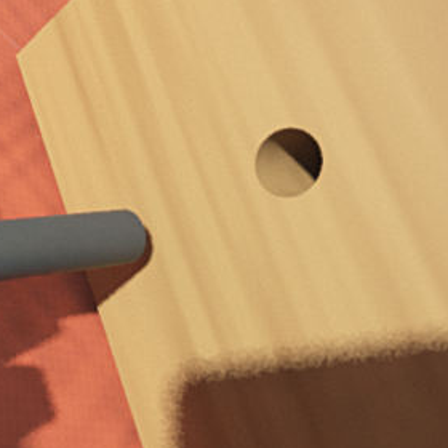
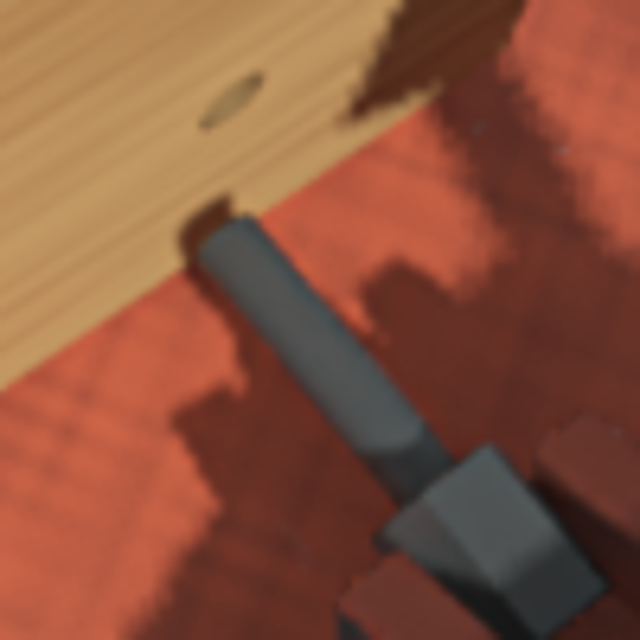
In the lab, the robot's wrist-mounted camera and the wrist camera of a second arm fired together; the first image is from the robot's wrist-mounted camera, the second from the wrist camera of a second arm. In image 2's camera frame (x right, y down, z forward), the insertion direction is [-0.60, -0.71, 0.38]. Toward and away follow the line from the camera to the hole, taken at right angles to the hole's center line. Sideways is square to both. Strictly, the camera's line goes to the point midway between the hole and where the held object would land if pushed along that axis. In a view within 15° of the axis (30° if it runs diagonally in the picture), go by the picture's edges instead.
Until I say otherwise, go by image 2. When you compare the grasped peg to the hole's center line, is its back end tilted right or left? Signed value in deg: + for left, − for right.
1
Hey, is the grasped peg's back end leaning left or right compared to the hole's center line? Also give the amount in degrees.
left, 1°
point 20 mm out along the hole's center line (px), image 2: [352, 238]
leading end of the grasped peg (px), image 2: [222, 233]
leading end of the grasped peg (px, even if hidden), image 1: [127, 236]
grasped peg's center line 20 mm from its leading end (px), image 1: [24, 247]
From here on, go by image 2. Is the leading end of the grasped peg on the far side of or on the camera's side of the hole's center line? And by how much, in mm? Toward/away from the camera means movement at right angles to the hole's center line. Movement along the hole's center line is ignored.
far side, 23 mm
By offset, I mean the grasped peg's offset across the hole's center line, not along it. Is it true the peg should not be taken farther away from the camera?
Yes
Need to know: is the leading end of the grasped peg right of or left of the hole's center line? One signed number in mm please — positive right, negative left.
-10
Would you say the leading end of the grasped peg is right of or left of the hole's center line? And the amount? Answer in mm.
left, 10 mm
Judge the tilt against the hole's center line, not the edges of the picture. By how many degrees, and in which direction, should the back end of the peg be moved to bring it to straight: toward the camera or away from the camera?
3°, toward the camera
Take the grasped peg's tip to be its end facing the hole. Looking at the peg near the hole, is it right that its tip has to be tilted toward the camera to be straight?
No
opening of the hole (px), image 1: [287, 162]
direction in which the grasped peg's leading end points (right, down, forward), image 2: [-0.59, -0.74, 0.32]
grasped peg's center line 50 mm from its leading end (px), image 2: [506, 579]
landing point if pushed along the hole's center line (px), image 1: [144, 234]
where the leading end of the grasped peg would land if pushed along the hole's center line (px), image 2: [201, 209]
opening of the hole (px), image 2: [232, 101]
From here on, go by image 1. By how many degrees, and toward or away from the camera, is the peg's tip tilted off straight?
3 degrees, toward the camera.
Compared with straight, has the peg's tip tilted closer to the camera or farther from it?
Closer to the camera.
